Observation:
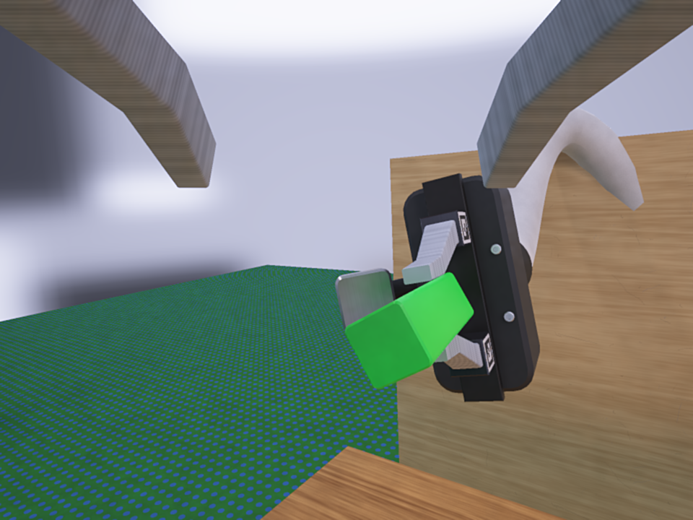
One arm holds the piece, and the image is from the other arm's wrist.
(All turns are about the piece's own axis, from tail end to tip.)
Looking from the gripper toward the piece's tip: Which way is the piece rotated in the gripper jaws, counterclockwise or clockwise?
clockwise

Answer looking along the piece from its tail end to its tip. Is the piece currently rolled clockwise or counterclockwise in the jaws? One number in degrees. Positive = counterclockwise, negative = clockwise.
-19

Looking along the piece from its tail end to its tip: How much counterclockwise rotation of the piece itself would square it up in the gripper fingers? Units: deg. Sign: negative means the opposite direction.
19

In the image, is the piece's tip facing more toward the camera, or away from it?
toward
